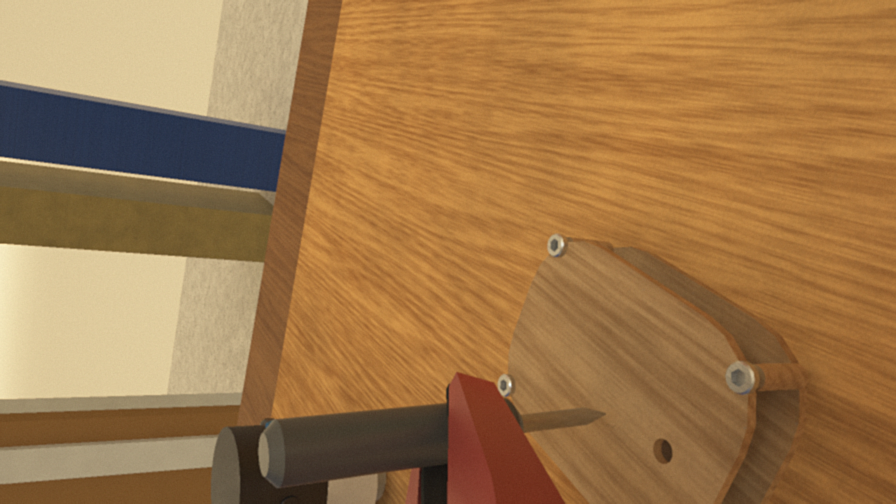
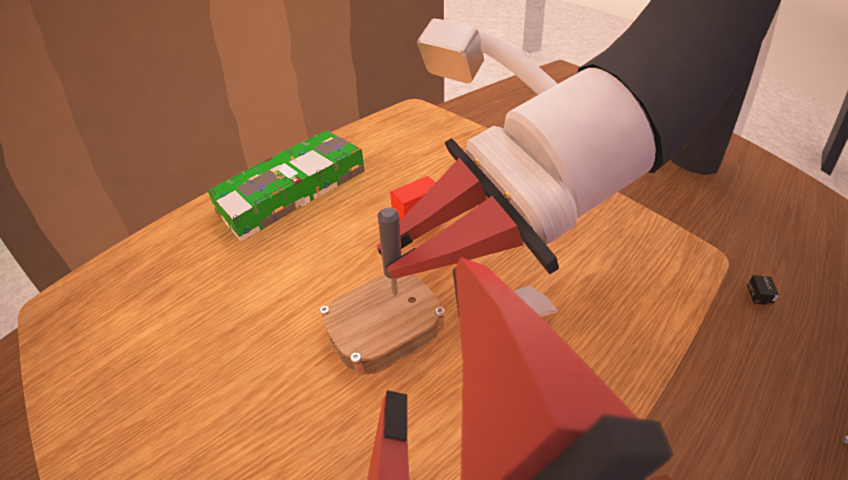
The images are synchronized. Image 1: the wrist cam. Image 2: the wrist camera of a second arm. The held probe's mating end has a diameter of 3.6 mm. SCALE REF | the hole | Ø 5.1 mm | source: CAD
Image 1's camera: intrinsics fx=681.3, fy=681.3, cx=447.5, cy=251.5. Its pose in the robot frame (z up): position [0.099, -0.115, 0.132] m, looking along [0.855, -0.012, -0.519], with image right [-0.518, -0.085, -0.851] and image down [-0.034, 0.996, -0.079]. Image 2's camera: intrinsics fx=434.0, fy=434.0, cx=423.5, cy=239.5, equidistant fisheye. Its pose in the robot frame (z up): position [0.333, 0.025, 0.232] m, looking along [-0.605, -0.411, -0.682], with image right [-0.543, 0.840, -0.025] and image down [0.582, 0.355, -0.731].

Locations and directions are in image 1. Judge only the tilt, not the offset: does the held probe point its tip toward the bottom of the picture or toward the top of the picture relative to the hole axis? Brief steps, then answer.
Tip at (605, 413)
50 mm back along its center line: (385, 440)
If it were straight, that would be at (391, 426)
The difference has a component of 12.5 px toward the bottom of the picture
At about 5.96 px/mm, that's 12.5 / 5.96 = 2.1 mm
Its rear end leans asin(2.1 / 50) = 2° that way, so its tip points toward the top of the picture
Final answer: up
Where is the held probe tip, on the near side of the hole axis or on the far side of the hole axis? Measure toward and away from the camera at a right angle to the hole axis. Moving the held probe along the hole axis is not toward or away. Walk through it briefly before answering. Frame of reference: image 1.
Image 1: tip at (605, 413), hole at (662, 451)
Image 2: tip at (395, 296), hole at (411, 299)
Let g be the gap along the axis, d the offset away from image 1's camera, and s the offset downward in image 1
s ≈ -8.4 mm
In image 1 it looks 10.1 mm out along the axis: 0.67 g + 0.74 d + 0.03 s = 10.1
In image 2 it looks 2.7 mm out along the axis: 0.63 g - 0.73 d - 0.25 s = 2.7
Solving: g = 8.4 mm, d = 6.4 mm
Final answer: far side
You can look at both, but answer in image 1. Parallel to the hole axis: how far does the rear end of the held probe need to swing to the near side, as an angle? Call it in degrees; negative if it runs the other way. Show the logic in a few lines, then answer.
Tip at (605, 413)
50 mm back along its center line: (385, 440)
If it were straight, that would be at (391, 426)
The difference has a component of 8.3 px to the far side
At about 2.61 px/mm, that's 8.3 / 2.61 = 3.2 mm
Its rear end leans asin(3.2 / 50) = 4° that way, so its tip points to the near side
Final answer: 4
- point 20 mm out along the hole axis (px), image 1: (590, 458)
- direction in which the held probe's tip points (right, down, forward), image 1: [0.88, 0.02, 0.48]
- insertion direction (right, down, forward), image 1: [0.85, 0.08, 0.52]
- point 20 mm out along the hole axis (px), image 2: (410, 278)
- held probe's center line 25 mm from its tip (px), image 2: (393, 271)
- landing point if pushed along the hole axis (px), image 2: (396, 305)
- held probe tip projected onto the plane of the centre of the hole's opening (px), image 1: (633, 412)
